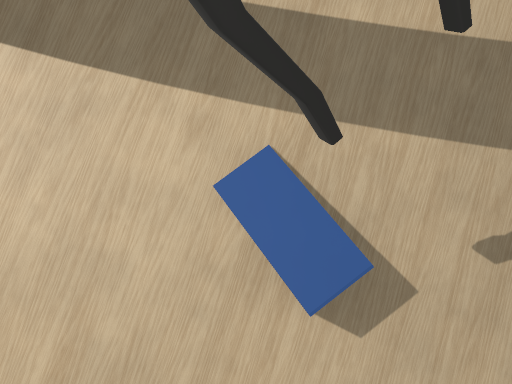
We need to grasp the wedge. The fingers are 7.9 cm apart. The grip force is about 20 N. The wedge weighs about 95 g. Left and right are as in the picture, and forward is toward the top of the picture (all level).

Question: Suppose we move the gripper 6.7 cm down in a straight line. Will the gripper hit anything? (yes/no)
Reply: no
